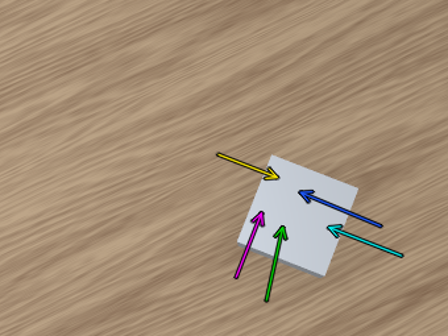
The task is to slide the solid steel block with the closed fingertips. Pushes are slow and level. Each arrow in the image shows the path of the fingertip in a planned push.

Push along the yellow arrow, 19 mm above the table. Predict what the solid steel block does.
It slides, and turns clockwise by about 10° (seen from above).
